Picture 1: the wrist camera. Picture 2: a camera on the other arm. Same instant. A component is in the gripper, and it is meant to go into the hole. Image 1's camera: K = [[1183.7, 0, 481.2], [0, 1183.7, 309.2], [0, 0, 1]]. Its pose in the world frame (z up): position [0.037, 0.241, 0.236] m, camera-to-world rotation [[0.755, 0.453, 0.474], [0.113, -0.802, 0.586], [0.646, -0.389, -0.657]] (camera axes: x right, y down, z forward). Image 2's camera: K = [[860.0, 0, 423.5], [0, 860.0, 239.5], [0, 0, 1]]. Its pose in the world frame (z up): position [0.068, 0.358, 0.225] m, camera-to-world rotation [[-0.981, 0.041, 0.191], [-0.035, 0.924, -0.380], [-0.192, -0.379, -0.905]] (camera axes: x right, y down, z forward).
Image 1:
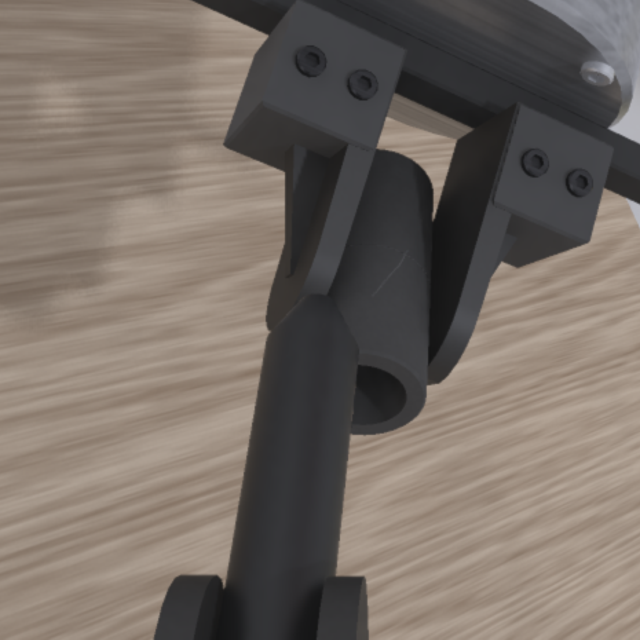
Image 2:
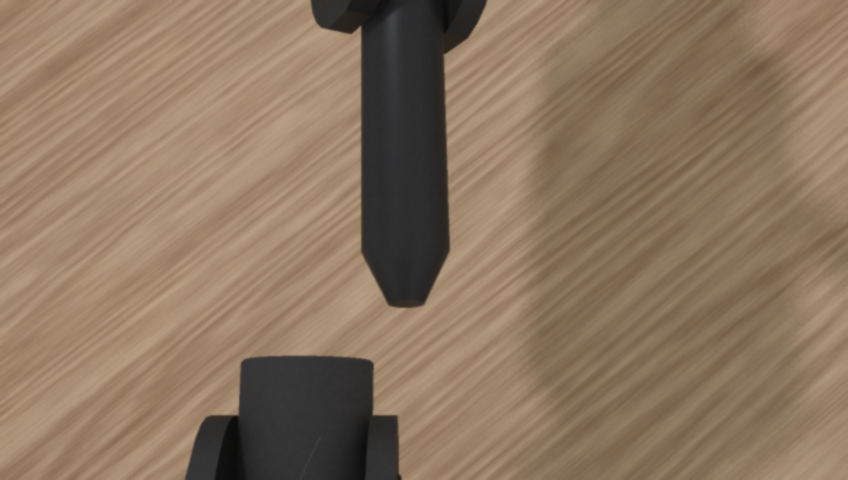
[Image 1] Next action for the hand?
Tilt the component's tail end 5° nearer to the camera, pivoting on its tip. Move the component 7 mm to the right and 23 mm further from the camera. Then push it straight in.
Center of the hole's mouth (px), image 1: (359, 395)
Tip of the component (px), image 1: (318, 305)
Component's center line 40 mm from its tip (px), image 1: (277, 607)
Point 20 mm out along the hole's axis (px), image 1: (349, 514)
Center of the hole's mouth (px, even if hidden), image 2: (308, 360)
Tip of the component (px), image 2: (406, 304)
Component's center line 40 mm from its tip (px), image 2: (401, 16)
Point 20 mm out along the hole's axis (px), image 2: (311, 224)
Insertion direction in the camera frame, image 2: [0.00, 0.98, -0.21]
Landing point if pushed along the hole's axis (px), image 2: (406, 348)
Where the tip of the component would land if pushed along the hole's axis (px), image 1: (322, 274)
